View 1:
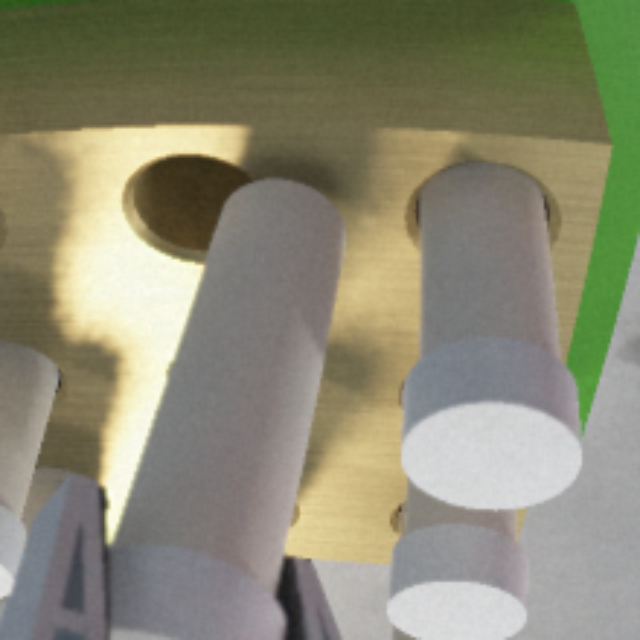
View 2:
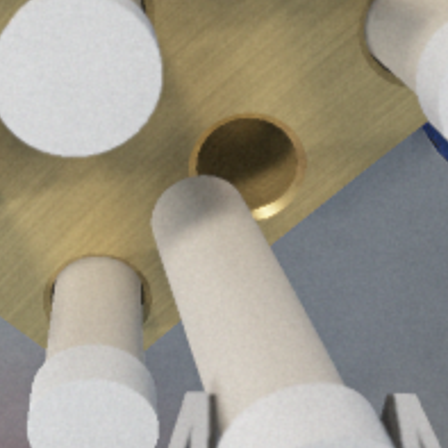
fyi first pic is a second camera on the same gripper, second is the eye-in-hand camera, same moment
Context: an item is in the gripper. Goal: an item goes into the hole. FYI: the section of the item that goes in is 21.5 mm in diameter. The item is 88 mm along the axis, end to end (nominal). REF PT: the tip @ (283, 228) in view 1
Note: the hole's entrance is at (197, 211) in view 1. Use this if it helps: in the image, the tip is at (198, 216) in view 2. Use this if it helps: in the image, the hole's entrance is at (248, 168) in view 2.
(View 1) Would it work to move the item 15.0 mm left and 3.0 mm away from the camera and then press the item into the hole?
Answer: No. Swing the item's tail end 5° right and 5° away from the camera, pivoting on its tip. Then make that move, and guide it straight in.

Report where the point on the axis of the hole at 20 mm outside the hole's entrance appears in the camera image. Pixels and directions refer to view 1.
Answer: (180, 293)

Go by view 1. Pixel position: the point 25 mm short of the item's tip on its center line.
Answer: (258, 324)

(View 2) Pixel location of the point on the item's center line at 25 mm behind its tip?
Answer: (222, 272)

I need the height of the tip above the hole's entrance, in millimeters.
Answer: 3.6

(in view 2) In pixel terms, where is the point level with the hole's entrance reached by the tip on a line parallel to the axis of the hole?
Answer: (196, 210)

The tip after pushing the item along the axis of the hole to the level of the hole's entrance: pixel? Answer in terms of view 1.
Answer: (285, 214)

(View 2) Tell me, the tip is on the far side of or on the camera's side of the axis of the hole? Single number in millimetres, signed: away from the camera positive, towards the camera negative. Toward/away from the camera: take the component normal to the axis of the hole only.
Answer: 7.0

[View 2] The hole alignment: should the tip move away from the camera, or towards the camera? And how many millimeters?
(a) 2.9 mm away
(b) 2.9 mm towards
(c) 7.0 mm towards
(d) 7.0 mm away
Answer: c
